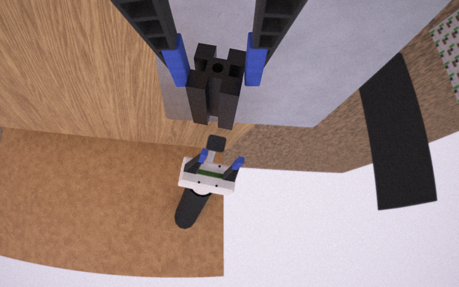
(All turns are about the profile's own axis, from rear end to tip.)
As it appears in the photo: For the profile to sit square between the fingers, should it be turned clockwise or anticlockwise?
anticlockwise

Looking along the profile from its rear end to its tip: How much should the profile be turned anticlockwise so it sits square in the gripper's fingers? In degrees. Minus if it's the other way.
11

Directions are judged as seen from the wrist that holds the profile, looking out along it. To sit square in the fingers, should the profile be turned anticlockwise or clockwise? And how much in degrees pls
anticlockwise, 11°

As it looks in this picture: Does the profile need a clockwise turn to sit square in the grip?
no
